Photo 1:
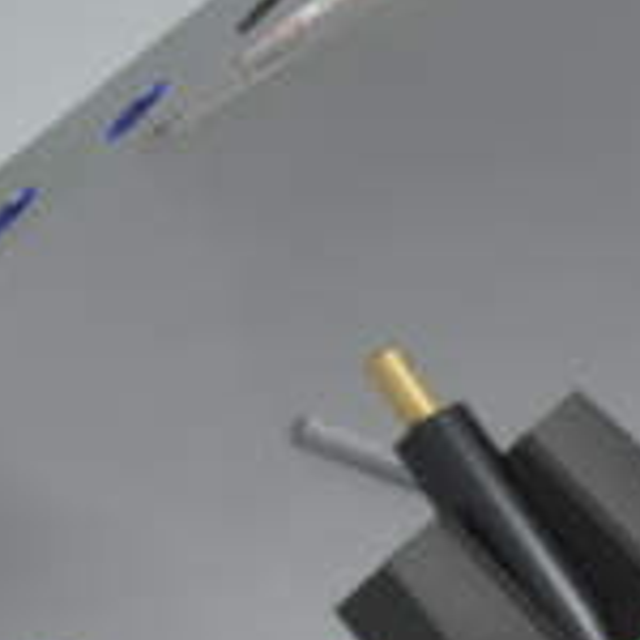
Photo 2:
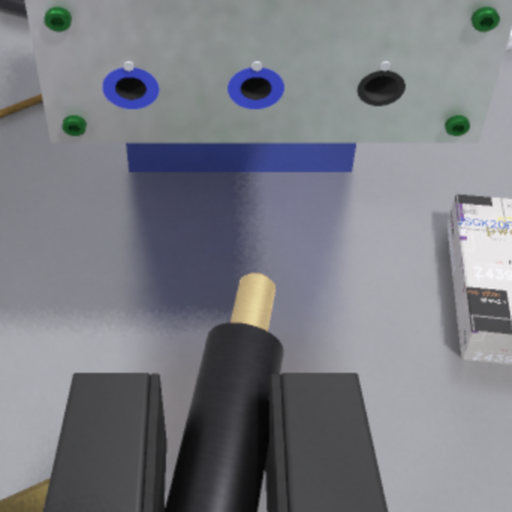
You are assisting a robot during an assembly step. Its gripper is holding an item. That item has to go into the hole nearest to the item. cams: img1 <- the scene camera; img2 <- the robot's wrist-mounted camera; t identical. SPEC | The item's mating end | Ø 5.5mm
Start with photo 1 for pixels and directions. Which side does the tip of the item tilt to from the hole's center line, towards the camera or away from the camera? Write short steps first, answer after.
If it were straight, the item would be seen about 84° from end-on
It's seen about 79° from end-on
Its rear end leans 84 - 79 = 5° towards the camera, so its tip points away from the camera
=> away

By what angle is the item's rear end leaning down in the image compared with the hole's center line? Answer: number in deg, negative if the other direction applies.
11

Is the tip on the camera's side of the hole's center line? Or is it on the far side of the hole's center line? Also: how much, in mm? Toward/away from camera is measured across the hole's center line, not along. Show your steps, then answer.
Photo 1: tip at (379, 354), hole at (136, 110)
Photo 2: tip at (258, 280), hole at (256, 88)
Let g be the gap along the axis, d the offset away from photo 1's camera, and s the offset downward in photo 1
s ≈ 0.4 mm
In photo 1 it looks 43.6 mm out along the axis: 0.98 g + 0.21 d = 43.6
In photo 2 it looks 28.9 mm out along the axis: 0.67 g + 0.68 d + 0.28 s = 28.9
Solving: g = 44.9 mm, d = -1.9 mm
=> camera's side, 1.9 mm

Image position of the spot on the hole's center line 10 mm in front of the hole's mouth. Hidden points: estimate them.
(189, 163)

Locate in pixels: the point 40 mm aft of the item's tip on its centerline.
(566, 623)

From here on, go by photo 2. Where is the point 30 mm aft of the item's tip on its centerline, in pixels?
(217, 481)

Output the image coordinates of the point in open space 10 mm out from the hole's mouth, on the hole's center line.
(258, 125)

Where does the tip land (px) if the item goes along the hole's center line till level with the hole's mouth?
(249, 82)

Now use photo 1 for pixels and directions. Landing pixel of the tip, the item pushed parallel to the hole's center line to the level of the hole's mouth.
(131, 110)
